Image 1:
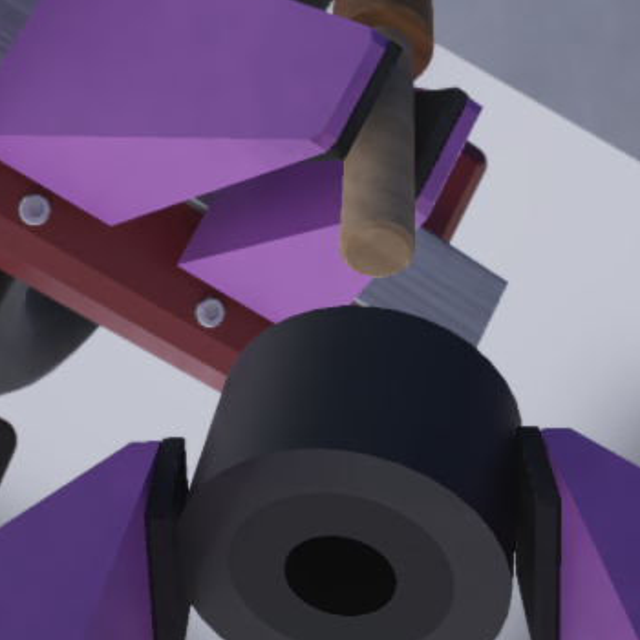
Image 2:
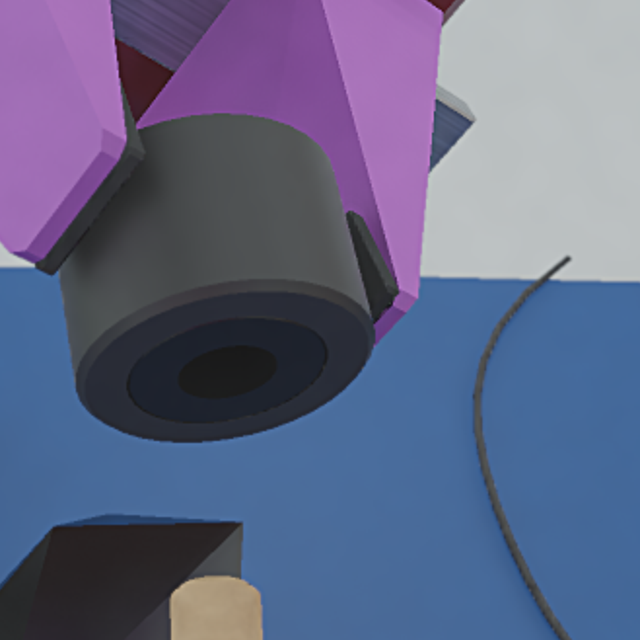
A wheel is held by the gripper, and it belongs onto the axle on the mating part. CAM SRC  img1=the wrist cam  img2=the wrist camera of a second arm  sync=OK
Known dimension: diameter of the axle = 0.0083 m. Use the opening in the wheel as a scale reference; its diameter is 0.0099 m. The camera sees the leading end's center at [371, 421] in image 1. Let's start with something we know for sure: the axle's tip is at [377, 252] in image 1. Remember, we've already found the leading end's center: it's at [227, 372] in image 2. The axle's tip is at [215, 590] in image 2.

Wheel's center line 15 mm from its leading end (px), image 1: [348, 535]
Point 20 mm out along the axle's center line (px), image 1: [373, 386]
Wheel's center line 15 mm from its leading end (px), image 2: [202, 246]
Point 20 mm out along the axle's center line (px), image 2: [210, 401]
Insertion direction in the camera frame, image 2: [0.02, 0.88, -0.48]
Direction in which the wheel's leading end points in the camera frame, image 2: [0.17, 0.87, -0.47]
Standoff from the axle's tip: 21.7 mm
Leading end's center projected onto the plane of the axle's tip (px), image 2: [234, 579]
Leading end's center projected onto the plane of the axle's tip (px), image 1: [375, 273]
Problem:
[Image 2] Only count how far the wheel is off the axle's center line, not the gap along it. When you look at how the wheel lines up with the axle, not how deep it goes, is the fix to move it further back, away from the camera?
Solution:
Yes
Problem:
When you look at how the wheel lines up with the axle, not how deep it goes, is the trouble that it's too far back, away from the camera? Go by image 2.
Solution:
No
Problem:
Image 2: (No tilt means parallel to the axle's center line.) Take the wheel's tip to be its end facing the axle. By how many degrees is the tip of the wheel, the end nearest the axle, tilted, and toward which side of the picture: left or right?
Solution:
8° to the right
